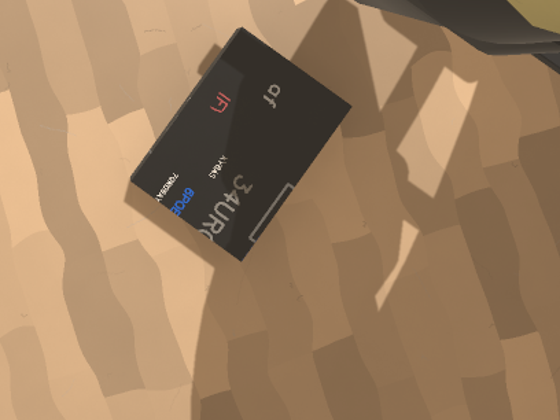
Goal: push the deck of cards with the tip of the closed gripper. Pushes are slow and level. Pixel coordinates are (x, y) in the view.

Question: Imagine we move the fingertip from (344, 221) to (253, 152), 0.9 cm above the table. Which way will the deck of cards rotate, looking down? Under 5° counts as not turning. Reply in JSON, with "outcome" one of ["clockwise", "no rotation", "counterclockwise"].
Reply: {"outcome": "no rotation"}
